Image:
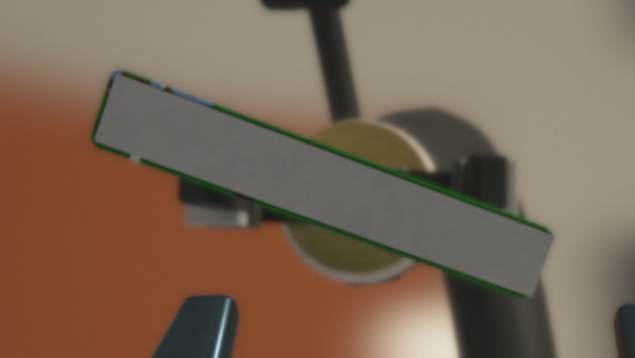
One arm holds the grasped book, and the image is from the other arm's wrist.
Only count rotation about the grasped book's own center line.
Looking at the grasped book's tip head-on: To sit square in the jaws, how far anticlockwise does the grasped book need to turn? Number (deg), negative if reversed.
+19
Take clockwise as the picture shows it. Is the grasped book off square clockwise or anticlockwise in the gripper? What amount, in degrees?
Clockwise, 19°
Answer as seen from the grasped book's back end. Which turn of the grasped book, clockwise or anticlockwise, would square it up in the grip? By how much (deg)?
Clockwise, 19°
